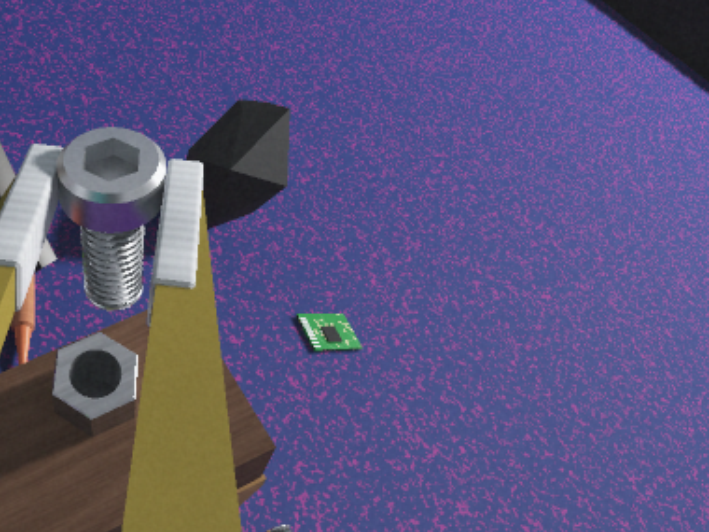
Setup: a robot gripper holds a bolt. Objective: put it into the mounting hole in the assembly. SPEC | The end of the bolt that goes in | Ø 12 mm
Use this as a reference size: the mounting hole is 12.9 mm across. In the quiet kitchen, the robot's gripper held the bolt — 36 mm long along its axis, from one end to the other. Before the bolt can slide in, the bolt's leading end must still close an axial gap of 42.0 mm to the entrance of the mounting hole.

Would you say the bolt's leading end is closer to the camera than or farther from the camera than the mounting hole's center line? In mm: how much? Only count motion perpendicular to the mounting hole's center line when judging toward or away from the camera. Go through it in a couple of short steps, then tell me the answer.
Leading end at (113, 288), mounting hole at (95, 373)
Gap along the axis ≈ 42.0 mm
Pushed straight in, it lands at (112, 374)
Its miss has a component of 1.6 px closer to the camera
Scale that way ≈ 3.79 px/mm
Offset = 1.6 / 3.79 = 0.4 mm
So: 0.4 mm closer
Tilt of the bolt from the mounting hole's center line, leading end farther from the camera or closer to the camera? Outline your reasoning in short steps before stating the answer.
If it were straight, the bolt would be seen about 30° from end-on
It's seen about 38° from end-on
Its rear end leans 38 - 30 = 8° farther from the camera, so its leading end points closer to the camera
So: closer
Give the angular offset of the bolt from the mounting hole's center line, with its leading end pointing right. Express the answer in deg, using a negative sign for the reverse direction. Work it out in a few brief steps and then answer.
Leading end at (113, 288)
30 mm back along its center line: (111, 183)
If it were straight, that would be at (114, 200)
The difference has a component of 2.0 px left
At about 5.81 px/mm, that's 2.0 / 5.81 = 0.3 mm
Its rear end leans asin(0.3 / 30) = 1° that way, so its leading end points right
So: 1
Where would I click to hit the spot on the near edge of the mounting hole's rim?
(95, 398)
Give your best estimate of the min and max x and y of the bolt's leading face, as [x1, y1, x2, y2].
[84, 266, 141, 311]
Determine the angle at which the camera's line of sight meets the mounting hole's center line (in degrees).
24
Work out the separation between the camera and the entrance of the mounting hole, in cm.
20.3 cm
